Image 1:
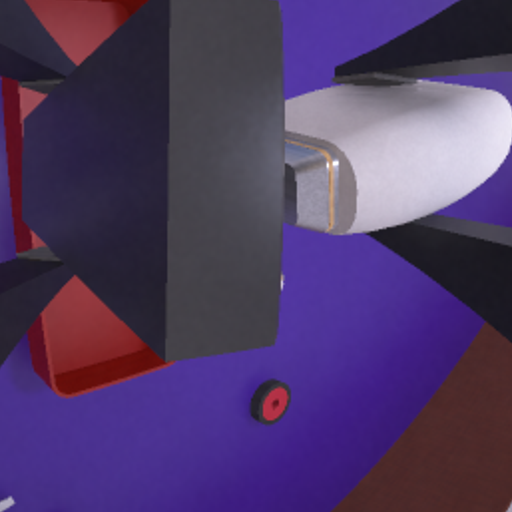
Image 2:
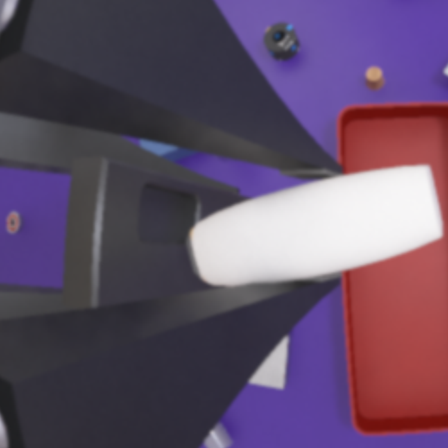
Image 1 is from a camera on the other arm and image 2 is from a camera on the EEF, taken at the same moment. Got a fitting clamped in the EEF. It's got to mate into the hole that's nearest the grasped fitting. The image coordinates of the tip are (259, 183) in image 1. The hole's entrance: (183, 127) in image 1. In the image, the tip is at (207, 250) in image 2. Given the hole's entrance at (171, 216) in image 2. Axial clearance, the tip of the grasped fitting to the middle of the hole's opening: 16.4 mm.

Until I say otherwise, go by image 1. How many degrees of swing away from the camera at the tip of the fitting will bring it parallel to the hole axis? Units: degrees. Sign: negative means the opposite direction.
4
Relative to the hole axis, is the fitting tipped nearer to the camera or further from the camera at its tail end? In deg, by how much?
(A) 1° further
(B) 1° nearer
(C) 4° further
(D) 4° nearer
C
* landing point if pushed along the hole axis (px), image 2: (169, 246)
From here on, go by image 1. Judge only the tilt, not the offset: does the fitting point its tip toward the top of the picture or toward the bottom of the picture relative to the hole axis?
down
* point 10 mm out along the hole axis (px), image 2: (194, 217)
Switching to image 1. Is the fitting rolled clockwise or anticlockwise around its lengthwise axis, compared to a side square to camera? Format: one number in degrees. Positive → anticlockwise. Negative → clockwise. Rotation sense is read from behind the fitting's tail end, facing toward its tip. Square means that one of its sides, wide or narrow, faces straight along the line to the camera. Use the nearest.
25
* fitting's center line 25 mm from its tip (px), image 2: (277, 233)
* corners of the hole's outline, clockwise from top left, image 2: (143, 182), (200, 196), (196, 244), (138, 240)
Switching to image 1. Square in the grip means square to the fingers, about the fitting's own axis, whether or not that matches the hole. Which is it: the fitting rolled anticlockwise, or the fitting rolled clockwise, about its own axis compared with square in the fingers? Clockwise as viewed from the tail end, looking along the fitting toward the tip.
anticlockwise
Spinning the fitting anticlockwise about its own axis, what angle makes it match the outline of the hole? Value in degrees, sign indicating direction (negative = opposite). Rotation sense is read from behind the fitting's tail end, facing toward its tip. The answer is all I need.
-13
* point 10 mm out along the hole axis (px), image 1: (232, 129)
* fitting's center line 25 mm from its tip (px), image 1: (347, 154)
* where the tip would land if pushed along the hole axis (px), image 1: (182, 183)
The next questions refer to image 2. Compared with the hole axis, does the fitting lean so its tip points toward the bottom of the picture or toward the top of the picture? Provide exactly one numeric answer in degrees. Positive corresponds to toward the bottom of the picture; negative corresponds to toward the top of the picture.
15
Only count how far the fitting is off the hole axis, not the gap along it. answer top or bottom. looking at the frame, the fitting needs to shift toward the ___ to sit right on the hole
top
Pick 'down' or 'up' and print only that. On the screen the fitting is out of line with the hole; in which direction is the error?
down
